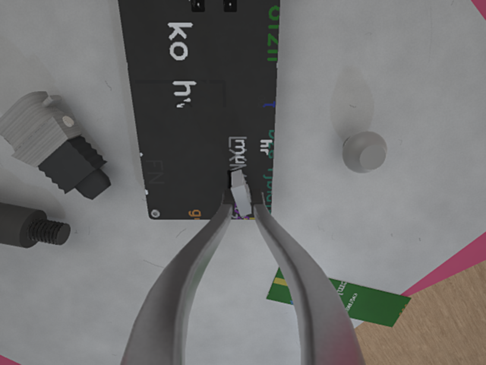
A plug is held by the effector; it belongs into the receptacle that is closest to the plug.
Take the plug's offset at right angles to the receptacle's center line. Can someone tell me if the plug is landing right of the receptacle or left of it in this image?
It's landing right of it.
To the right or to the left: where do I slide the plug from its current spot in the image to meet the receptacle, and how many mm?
To the left, 4.5 mm
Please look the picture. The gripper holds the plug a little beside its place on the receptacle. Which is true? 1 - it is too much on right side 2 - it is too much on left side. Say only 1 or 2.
1
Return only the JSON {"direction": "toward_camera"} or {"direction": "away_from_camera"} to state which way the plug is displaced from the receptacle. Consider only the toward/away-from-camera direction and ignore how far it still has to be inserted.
{"direction": "toward_camera"}
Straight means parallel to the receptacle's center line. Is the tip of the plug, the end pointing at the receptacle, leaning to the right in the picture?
No
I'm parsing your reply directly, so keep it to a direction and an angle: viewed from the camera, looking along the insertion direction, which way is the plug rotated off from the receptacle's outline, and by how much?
counterclockwise 17°
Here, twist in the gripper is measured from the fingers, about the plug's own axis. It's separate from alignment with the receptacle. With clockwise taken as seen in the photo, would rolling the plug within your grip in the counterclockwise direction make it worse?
Yes
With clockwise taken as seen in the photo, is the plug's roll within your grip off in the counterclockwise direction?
Yes
